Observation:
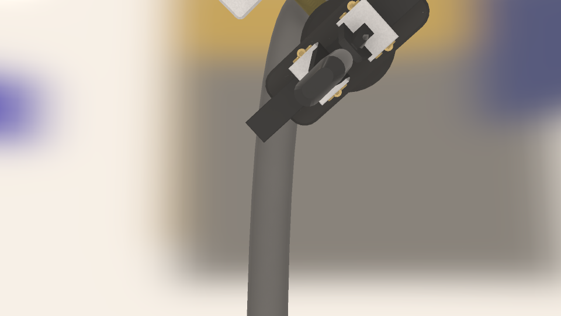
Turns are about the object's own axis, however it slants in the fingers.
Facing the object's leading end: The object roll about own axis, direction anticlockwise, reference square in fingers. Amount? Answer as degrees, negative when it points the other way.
2
